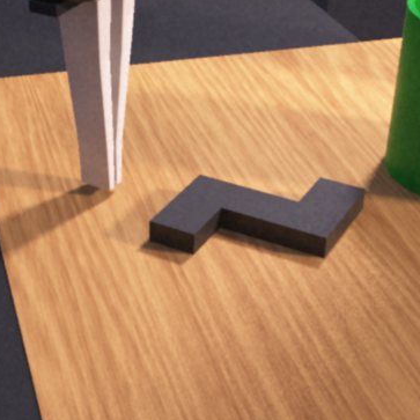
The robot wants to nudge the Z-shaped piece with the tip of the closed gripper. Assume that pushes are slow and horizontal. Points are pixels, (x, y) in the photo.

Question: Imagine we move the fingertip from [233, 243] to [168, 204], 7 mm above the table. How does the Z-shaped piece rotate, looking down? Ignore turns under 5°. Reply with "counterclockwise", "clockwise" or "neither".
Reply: clockwise
